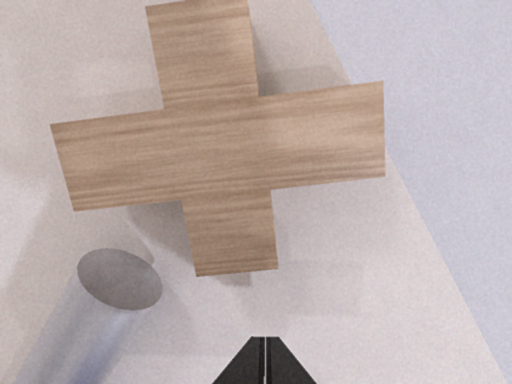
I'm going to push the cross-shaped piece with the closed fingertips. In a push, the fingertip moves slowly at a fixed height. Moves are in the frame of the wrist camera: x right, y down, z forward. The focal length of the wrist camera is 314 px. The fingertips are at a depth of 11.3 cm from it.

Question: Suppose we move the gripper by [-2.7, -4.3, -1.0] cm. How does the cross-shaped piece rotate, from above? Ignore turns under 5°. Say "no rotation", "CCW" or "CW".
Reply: CW
